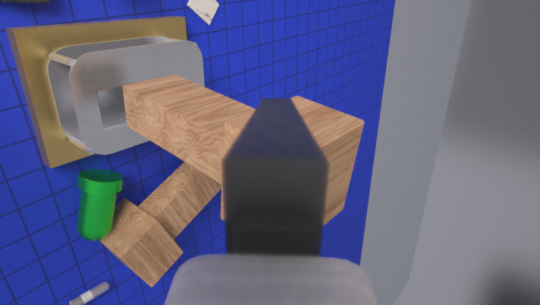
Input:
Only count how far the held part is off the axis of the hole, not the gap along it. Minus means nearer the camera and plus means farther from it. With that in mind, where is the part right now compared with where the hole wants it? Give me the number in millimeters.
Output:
-6.5 mm
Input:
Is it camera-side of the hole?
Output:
Yes.
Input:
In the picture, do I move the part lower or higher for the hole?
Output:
Move it lower in the picture.
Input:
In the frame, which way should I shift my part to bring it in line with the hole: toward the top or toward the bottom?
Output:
bottom
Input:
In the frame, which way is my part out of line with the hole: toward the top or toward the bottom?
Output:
top
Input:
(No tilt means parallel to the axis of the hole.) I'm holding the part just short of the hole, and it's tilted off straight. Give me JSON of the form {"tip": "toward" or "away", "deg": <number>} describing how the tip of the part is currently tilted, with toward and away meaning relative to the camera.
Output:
{"tip": "toward", "deg": 3}
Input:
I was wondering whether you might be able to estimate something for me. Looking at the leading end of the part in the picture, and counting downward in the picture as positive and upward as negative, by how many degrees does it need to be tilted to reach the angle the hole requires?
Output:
+5°
